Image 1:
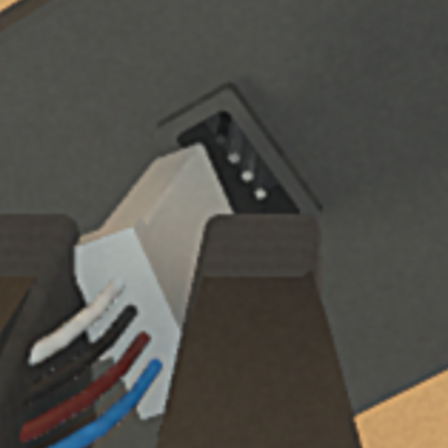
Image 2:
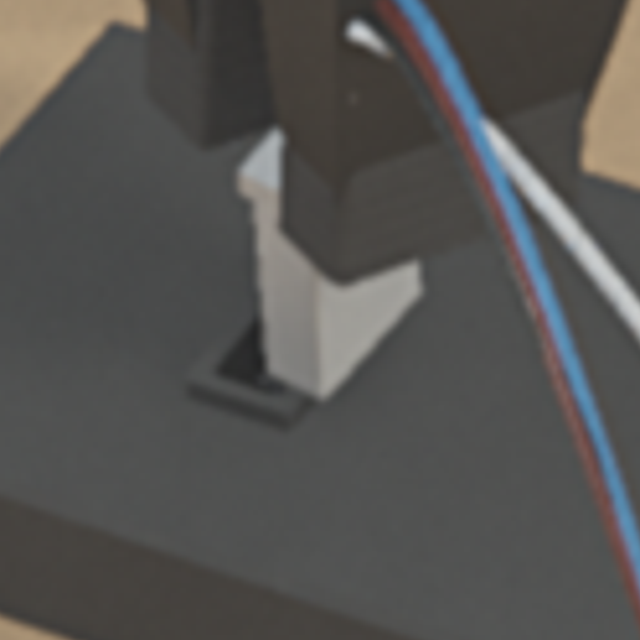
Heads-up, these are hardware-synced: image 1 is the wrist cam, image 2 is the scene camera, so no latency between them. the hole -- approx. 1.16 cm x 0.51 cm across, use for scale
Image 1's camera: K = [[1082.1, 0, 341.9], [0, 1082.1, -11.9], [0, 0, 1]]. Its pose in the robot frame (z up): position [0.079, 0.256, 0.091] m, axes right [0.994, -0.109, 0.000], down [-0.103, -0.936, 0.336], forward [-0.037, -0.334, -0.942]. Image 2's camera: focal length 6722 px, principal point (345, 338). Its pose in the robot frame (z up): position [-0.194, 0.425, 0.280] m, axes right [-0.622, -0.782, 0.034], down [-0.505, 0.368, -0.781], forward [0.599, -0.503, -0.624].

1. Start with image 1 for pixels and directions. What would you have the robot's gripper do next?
Swing the grasped object's tail end 7.6° right and 7.5° away from the camera, pivoting on its tip. Twist it 9.1° counterclockwise, as seen from its tail end. Move the grasped object 2.2 mm right and 3.1 mm toward the camera. Then push it straight in.
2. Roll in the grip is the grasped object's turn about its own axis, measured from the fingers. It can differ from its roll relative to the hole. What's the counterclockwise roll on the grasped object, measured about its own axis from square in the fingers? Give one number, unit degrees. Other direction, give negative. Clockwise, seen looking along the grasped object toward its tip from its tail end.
22.4
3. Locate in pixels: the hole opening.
(239, 176)
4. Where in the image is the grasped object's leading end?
(204, 210)
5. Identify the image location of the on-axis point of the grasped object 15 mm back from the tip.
(154, 295)
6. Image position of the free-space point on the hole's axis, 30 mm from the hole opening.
(191, 442)
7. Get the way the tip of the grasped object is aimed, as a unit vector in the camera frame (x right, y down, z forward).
[0.10, -0.18, 0.98]
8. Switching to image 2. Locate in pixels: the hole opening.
(286, 335)
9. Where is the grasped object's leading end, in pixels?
(344, 333)
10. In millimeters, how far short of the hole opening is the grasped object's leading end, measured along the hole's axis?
1.2 mm
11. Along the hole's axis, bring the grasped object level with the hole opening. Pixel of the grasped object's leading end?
(343, 347)
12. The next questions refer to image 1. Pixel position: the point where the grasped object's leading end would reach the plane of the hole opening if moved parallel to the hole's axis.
(205, 203)
